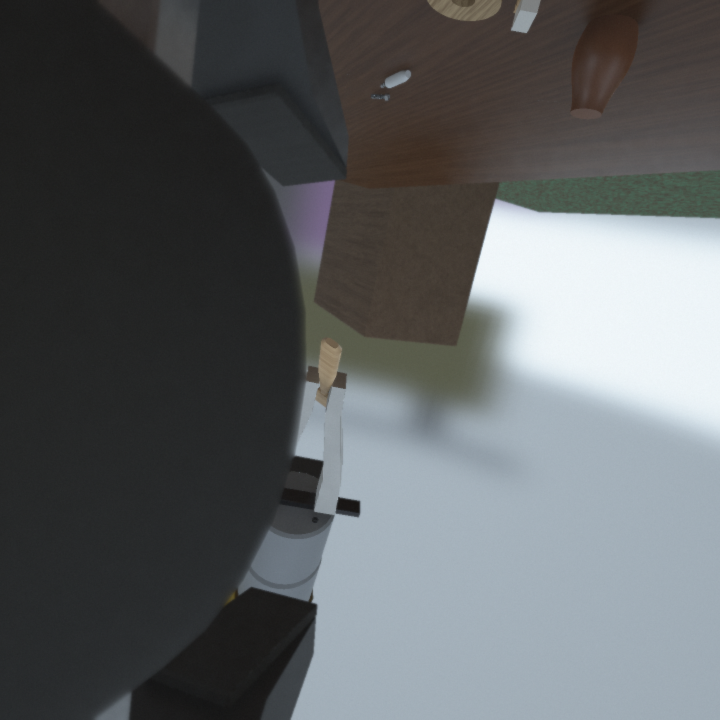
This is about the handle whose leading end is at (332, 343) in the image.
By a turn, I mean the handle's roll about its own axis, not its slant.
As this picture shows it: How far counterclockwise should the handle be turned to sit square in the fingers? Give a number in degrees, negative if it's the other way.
27
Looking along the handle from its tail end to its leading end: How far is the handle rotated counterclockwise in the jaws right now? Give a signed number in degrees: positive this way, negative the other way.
27
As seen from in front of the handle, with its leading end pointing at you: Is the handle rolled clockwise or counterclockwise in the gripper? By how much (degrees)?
clockwise, 27°
